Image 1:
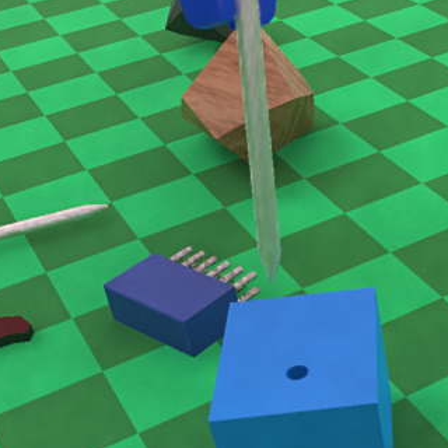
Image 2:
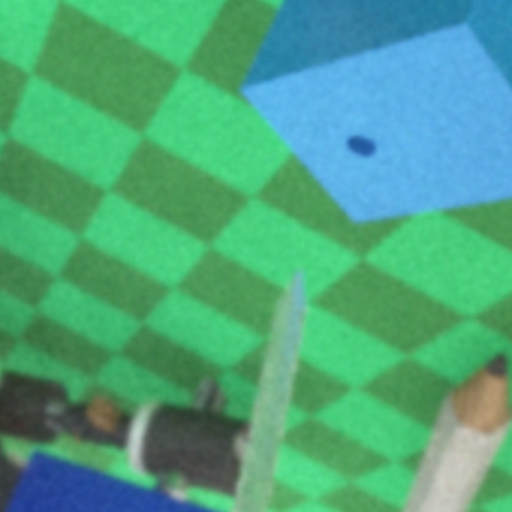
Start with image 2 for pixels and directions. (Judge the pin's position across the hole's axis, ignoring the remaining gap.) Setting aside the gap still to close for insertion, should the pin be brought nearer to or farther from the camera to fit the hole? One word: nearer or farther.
nearer

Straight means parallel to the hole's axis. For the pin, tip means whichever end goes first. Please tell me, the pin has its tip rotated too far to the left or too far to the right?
Too far to the left.

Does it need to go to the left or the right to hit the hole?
right

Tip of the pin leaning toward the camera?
No
